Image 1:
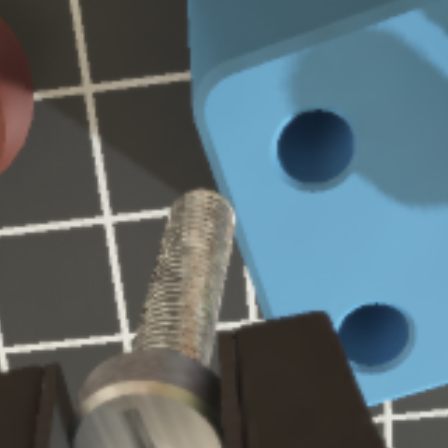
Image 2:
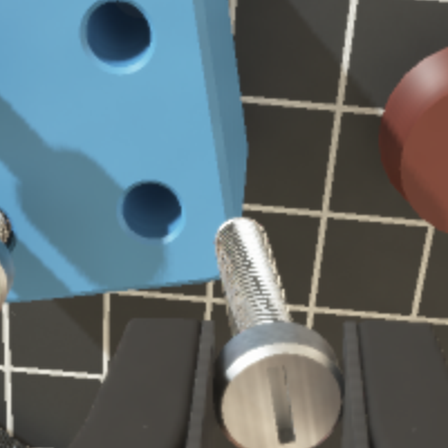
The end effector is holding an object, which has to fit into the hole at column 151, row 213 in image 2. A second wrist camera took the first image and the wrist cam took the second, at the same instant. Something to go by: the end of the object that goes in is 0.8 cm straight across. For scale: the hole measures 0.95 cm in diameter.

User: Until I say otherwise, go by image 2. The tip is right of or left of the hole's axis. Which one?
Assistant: Right
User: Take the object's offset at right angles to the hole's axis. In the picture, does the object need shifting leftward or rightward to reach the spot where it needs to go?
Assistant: It needs shifting leftward.
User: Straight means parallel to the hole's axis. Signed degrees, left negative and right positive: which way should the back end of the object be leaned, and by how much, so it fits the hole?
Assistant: -7°
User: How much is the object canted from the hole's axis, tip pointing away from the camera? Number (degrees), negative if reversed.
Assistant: 3
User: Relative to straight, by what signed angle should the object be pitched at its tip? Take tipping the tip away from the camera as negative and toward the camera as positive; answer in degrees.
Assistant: +3°
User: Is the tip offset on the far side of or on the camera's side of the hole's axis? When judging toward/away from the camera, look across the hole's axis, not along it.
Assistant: Camera's side
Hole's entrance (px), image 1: x=316, y=149
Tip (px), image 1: x=202, y=218
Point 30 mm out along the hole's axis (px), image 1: x=341, y=256
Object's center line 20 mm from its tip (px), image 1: x=182, y=305
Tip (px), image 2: x=240, y=240
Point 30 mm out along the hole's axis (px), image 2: x=128, y=303
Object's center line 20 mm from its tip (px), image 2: x=255, y=300
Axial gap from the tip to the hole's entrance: 12 mm
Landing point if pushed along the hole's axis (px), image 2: x=242, y=209
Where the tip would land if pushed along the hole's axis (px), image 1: x=200, y=180
